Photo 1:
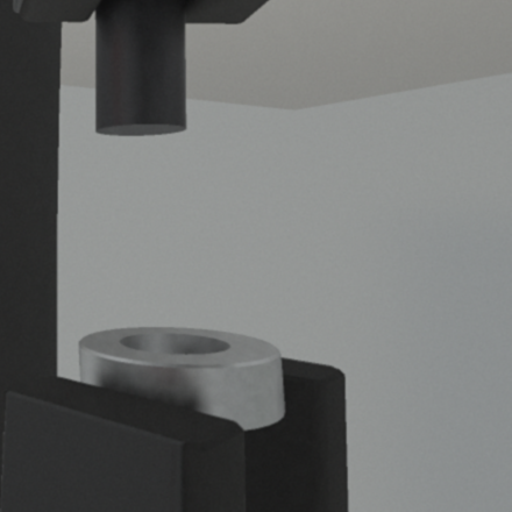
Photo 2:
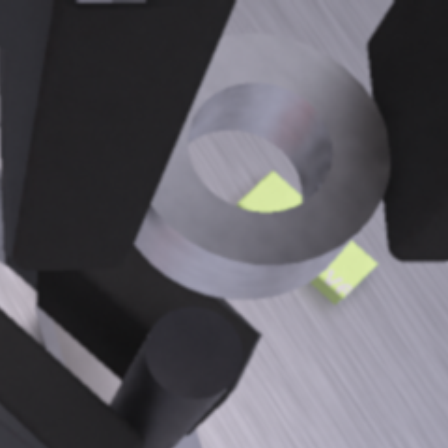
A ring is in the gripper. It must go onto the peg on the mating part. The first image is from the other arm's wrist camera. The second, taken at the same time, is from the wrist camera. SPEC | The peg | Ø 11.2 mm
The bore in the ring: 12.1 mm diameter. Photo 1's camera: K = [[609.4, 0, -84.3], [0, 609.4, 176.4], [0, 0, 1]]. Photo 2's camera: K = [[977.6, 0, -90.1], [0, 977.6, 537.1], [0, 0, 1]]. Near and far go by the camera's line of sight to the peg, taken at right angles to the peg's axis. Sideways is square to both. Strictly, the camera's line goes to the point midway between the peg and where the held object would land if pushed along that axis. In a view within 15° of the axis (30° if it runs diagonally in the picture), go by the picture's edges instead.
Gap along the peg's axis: 26.1 mm
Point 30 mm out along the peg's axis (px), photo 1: (141, 363)
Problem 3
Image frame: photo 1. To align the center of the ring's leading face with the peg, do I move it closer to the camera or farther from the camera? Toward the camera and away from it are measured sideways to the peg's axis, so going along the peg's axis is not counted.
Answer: Farther
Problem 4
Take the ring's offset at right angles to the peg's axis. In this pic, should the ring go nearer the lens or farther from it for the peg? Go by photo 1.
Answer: Farther
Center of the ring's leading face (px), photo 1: (173, 343)
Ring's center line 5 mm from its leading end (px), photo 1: (175, 386)
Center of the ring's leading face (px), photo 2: (234, 189)
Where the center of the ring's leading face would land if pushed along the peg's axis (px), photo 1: (171, 124)
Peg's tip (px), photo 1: (139, 130)
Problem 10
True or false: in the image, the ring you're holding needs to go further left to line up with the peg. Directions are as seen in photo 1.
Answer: True
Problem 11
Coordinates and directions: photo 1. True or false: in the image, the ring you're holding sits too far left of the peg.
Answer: False
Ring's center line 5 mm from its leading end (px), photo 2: (253, 156)
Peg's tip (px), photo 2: (194, 352)
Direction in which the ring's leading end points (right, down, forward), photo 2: [-0.01, 0.21, 0.98]
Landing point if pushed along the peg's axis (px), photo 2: (167, 307)
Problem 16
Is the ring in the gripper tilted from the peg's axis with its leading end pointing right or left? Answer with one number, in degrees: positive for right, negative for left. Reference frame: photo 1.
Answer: -3
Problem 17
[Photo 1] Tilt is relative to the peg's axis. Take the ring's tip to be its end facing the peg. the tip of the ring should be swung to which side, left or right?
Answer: right
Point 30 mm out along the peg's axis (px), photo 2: (285, 225)
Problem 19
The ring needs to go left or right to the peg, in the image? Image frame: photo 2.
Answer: Right
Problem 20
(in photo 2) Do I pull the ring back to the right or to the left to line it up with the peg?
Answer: right
